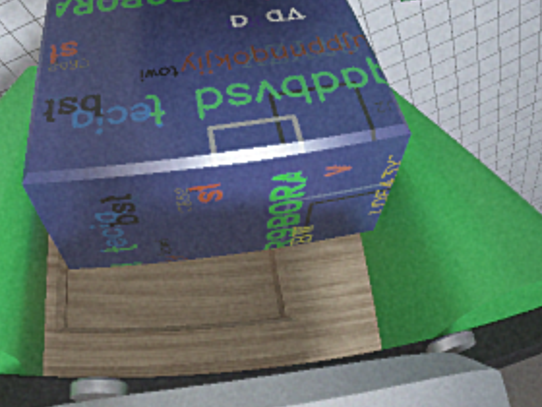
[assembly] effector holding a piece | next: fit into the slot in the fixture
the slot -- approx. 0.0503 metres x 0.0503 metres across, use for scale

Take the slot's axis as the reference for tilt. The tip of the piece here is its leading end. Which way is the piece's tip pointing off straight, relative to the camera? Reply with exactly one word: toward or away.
away

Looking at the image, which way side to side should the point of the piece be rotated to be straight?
Left

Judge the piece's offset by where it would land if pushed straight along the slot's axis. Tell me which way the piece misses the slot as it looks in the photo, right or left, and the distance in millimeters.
Right, 4.1 millimeters

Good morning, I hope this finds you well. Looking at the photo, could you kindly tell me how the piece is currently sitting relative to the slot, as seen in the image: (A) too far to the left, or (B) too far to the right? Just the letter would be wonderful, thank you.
B

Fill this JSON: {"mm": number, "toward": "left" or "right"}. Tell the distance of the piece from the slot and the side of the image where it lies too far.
{"mm": 4.1, "toward": "right"}

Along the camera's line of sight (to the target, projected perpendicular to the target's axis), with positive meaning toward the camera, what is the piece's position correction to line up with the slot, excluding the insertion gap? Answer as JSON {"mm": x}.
{"mm": -3.5}

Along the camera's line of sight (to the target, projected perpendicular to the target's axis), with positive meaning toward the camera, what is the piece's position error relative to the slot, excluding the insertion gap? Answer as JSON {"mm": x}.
{"mm": 3.5}
